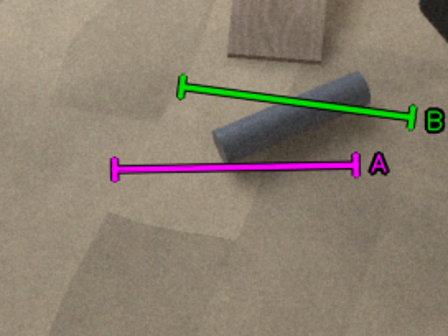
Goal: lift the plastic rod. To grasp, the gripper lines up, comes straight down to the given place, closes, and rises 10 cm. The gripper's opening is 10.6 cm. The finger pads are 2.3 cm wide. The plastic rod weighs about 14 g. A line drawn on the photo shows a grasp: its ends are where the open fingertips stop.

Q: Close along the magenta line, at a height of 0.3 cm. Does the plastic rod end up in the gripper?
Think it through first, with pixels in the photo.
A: Open fingertips: (114, 169) and (355, 165)
Way in: clear.
The fingers overlap it by 1.3 cm from their tips.
They meet a corner or a slope.
That's too steep for friction to hold.
Answer: No
